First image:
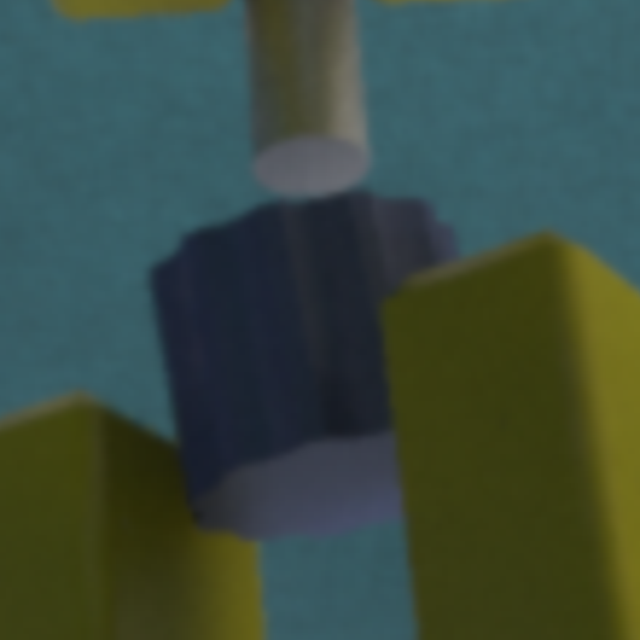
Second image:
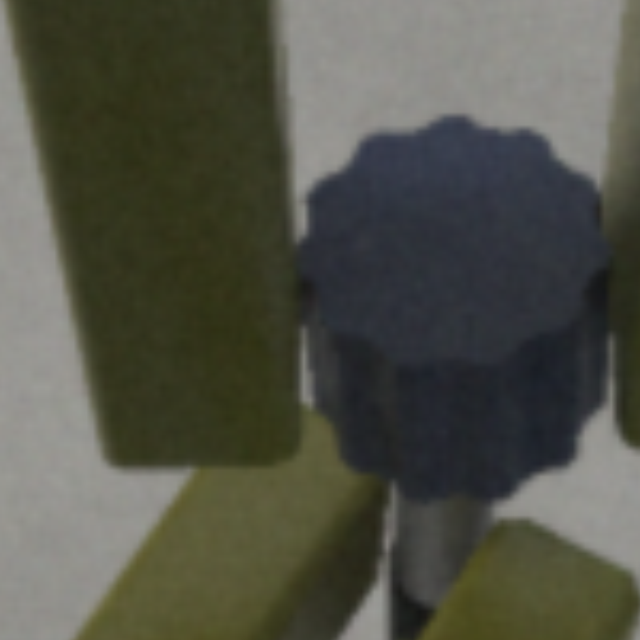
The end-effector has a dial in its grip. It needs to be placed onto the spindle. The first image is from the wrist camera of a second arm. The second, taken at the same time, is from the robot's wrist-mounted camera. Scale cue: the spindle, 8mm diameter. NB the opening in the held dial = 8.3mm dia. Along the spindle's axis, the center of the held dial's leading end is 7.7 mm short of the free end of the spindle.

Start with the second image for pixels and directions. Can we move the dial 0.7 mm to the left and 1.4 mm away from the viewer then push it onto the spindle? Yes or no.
No. Tilt the dial's tail end 3.3 degrees to the right and 8.8 degrees toward the viewer, pivoting on its leading end. Then make that move, and push it straight on.
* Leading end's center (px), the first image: (299, 258)
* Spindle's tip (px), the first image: (311, 166)
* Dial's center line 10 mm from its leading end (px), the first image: (328, 397)
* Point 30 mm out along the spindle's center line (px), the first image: (343, 574)
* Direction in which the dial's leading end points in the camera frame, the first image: [-0.17, -0.90, 0.41]
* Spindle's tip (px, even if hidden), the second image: (448, 410)
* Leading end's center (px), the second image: (459, 382)
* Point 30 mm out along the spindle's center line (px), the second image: (455, 205)
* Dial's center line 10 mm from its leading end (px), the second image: (454, 296)
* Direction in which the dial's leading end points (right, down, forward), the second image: [0.07, 0.49, 0.87]
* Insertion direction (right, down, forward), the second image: [0.02, 0.35, 0.94]
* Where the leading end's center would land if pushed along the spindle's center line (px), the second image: (457, 428)
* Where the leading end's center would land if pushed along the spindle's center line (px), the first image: (292, 160)

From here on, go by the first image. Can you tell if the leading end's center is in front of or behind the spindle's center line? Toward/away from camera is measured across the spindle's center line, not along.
In front
